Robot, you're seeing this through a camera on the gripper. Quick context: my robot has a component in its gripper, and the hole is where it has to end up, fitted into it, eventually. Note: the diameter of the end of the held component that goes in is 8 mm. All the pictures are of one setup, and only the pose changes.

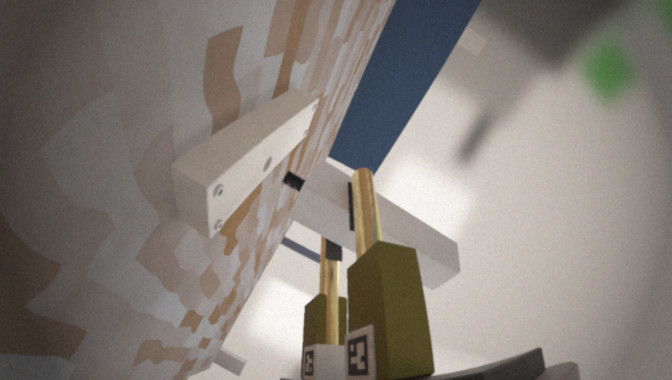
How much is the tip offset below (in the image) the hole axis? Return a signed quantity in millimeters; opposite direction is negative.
1.3
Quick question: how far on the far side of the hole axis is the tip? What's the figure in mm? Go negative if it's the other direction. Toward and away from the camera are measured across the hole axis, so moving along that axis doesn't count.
1.3
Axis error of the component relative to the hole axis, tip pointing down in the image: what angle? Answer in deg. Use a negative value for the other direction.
-3
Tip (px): (285,176)
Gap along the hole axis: 11.4 mm

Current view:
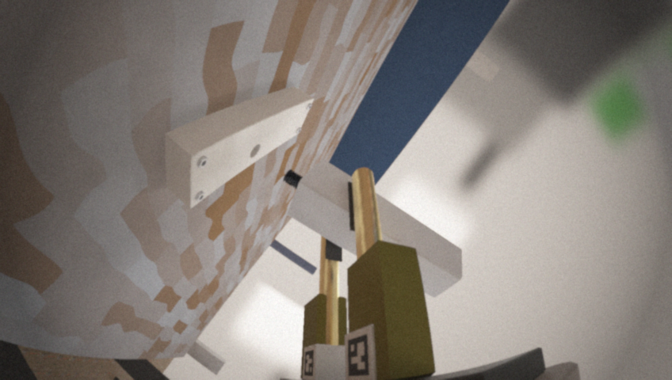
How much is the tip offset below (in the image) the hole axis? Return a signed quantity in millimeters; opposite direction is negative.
1.0
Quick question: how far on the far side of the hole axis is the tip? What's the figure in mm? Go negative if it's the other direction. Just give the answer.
-1.1
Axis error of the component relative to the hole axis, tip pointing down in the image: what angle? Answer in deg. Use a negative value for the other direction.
2
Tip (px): (286,175)
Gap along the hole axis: 23.6 mm

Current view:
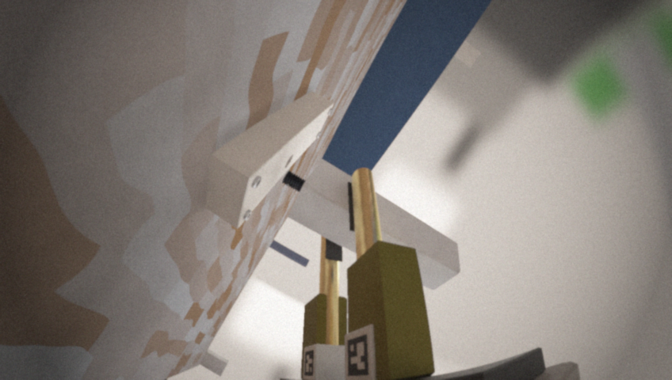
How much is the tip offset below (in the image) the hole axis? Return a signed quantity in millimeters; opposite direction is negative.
8.0
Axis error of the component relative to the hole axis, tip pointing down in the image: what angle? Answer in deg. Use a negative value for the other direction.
0
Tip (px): (285,176)
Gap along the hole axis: 4.1 mm

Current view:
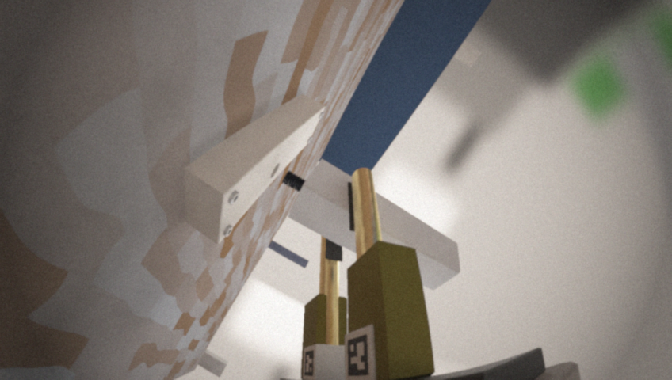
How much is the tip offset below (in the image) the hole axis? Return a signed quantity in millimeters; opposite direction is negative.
0.0
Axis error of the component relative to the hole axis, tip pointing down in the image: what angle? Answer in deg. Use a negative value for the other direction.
0
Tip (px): (285,176)
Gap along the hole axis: 6.5 mm

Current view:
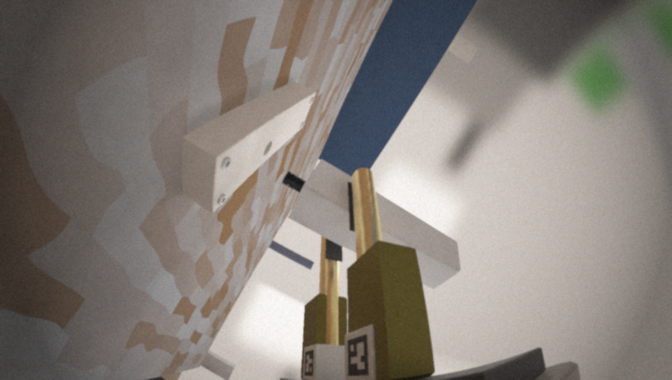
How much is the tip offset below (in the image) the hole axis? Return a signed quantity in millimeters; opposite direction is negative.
9.1
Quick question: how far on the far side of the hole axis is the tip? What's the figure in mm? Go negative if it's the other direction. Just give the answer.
-6.8
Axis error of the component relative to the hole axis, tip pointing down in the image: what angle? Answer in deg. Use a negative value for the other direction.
-1
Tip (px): (285,177)
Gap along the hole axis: 17.8 mm
